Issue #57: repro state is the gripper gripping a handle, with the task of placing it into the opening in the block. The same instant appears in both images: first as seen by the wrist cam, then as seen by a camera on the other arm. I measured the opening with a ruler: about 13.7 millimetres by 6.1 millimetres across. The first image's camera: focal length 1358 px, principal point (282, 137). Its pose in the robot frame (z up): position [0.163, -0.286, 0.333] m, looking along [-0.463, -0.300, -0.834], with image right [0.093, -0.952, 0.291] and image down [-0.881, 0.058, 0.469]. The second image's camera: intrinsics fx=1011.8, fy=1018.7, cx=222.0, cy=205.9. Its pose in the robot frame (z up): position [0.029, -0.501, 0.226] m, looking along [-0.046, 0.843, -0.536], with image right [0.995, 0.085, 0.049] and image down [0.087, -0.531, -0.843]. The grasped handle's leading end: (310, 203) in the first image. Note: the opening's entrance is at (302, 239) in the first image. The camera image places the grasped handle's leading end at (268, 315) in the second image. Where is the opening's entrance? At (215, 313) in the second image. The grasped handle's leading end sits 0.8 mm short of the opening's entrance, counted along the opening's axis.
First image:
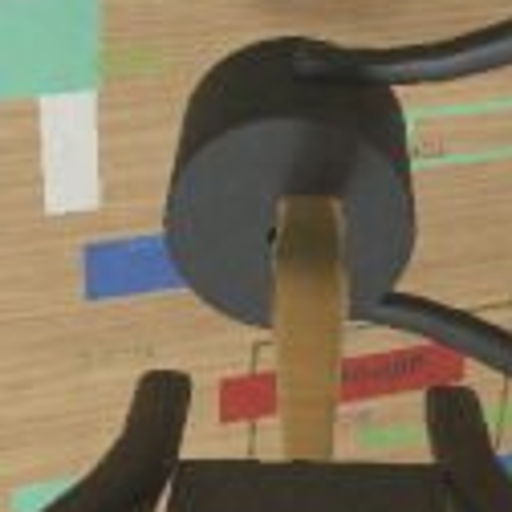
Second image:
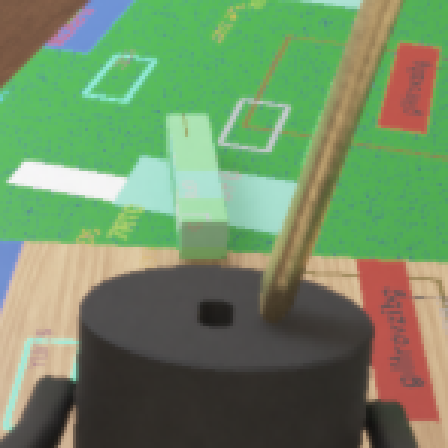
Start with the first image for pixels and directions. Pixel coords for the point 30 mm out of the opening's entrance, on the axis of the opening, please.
(299, 328)
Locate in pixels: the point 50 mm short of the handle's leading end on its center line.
(309, 291)
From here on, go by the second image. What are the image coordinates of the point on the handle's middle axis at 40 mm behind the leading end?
(352, 83)
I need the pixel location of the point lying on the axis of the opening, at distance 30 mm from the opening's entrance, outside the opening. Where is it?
(229, 134)
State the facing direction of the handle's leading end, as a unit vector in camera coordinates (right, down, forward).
[-0.32, 0.92, 0.22]
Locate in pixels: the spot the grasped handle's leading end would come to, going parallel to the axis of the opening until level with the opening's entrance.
(268, 319)
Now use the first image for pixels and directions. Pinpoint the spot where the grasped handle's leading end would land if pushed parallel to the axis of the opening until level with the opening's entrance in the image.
(310, 201)
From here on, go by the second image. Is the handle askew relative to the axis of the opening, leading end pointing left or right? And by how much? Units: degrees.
Left, 14°
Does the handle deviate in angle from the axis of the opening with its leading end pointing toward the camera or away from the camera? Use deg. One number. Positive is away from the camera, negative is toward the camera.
-1
